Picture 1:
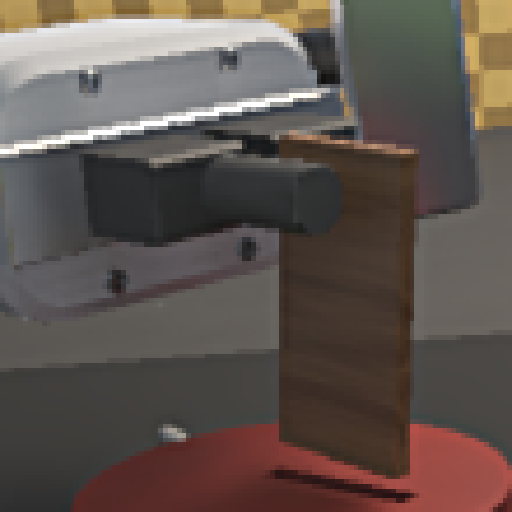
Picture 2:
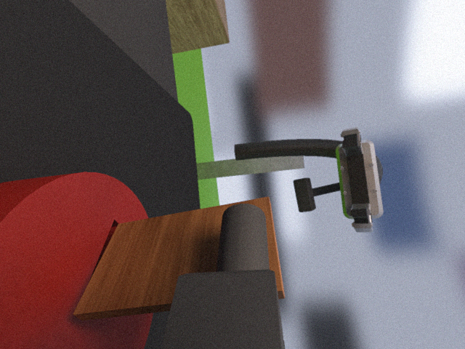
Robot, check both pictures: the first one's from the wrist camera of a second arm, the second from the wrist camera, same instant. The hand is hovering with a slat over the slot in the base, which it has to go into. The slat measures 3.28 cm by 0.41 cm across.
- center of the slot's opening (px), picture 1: x=338, y=484
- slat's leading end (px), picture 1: x=341, y=458
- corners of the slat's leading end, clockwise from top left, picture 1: x=278, y=442, x=293, y=438, x=408, y=476, x=392, y=480
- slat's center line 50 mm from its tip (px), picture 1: x=345, y=193
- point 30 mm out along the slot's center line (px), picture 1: x=326, y=330
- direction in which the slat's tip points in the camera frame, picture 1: [-0.01, 0.92, 0.39]
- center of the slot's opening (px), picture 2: x=101, y=264
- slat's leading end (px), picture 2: x=102, y=265
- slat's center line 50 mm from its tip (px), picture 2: x=246, y=243
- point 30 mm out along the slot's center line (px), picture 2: x=181, y=259
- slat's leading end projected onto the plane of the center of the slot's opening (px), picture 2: x=92, y=265
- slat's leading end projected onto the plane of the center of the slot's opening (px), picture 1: x=342, y=476

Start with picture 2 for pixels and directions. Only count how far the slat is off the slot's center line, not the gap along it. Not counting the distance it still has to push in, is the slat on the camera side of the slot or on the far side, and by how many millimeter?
On the camera side, 4.4 mm.

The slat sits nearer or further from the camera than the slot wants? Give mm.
Nearer, 4.4 mm.

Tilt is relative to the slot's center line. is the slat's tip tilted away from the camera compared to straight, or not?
yes

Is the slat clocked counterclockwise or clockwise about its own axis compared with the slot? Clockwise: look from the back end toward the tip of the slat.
clockwise

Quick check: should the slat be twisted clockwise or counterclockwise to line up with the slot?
counterclockwise
